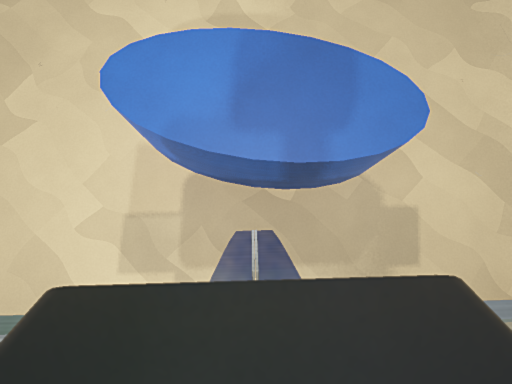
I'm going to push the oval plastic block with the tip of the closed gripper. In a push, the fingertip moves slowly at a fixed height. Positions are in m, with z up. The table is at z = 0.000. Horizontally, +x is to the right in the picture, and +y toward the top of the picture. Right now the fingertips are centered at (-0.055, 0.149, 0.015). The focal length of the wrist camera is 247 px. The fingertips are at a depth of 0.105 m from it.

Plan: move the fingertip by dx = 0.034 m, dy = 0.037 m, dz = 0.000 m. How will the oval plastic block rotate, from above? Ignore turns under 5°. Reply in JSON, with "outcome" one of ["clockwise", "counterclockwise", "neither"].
{"outcome": "counterclockwise"}

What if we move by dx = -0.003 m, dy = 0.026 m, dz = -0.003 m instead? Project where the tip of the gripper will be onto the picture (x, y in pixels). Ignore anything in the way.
(247, 178)

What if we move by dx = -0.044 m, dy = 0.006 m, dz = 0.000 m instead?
(152, 221)

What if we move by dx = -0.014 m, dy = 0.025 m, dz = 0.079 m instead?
(148, 23)

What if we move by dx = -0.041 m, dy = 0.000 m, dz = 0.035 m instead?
(111, 230)
